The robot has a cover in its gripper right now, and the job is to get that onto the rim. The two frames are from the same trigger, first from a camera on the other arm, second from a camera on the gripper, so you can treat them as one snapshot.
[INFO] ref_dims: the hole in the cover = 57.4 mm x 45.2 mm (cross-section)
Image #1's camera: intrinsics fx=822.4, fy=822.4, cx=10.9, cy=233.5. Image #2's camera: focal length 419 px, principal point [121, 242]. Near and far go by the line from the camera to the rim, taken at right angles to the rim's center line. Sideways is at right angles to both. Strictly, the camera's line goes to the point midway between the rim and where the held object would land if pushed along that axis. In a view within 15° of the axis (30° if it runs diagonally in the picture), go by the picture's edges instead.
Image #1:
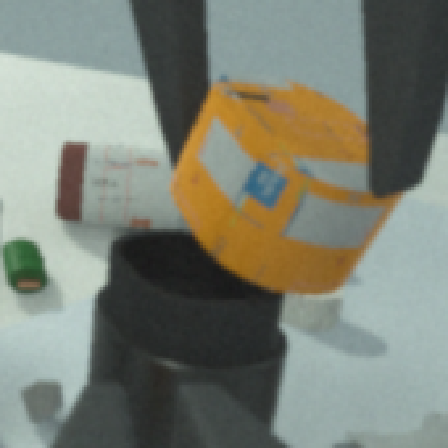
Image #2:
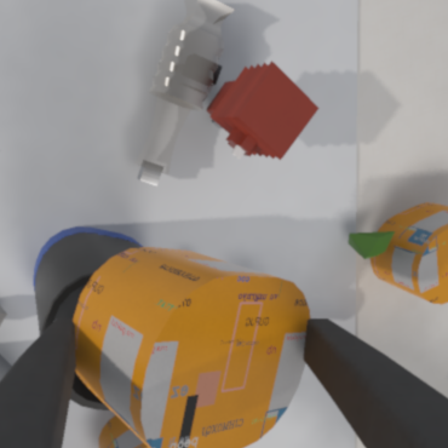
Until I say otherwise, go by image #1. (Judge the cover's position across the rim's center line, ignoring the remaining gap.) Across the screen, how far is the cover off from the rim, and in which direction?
16.0 mm to the right

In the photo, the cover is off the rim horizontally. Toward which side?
The right side

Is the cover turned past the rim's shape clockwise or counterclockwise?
counterclockwise

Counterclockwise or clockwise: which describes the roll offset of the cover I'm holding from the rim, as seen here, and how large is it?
Counterclockwise, 2°.

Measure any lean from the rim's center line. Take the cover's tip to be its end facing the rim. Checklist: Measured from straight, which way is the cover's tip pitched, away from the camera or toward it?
The tip is pitched 11° away from the camera.

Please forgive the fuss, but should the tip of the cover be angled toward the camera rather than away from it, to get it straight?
Yes

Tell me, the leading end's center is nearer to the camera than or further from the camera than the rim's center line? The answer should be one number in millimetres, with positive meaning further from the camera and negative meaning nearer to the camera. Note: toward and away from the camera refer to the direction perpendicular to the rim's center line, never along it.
11.1

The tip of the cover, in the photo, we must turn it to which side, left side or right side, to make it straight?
right

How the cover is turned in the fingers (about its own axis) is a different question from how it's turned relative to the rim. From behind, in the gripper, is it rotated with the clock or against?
with

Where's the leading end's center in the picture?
[256, 226]

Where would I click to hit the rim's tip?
[193, 263]

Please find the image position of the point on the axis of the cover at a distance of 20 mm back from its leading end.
[286, 170]

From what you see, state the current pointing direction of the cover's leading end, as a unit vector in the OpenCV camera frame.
[-0.25, 0.78, 0.58]

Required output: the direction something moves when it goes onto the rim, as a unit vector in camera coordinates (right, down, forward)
[-0.04, 0.93, 0.36]

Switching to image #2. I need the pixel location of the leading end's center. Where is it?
[155, 321]

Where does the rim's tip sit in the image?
[134, 358]

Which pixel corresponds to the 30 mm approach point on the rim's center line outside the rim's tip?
[162, 415]

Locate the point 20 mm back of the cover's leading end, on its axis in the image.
[199, 346]

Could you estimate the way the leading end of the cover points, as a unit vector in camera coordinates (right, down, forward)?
[-0.54, -0.19, 0.82]

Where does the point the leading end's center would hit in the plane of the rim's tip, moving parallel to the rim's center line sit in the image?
[146, 308]

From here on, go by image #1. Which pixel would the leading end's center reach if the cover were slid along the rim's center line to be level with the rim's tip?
[251, 258]
